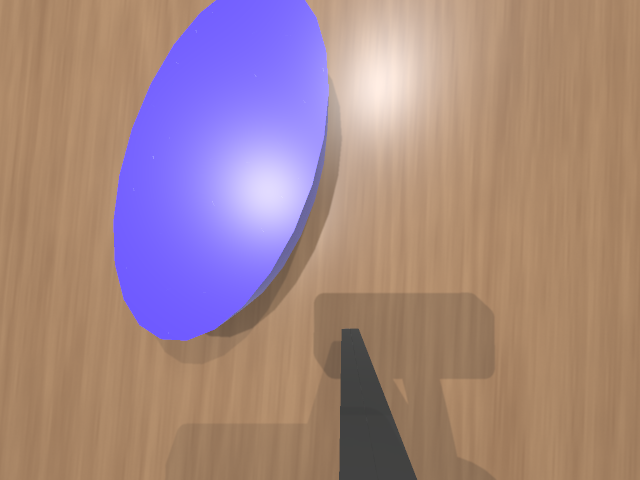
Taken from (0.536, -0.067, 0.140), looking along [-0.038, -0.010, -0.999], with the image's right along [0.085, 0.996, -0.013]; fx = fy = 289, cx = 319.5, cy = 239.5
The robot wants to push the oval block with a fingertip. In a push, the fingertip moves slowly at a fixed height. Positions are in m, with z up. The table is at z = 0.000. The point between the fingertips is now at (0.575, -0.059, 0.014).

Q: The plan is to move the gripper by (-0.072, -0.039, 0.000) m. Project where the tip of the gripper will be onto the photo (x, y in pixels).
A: (246, 180)

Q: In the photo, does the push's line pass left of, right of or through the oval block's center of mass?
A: Through it

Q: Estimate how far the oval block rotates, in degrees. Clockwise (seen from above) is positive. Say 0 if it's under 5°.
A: 0

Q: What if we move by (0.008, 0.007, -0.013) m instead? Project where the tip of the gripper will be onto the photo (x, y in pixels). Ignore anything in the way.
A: (362, 344)

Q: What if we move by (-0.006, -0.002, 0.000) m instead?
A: (342, 323)
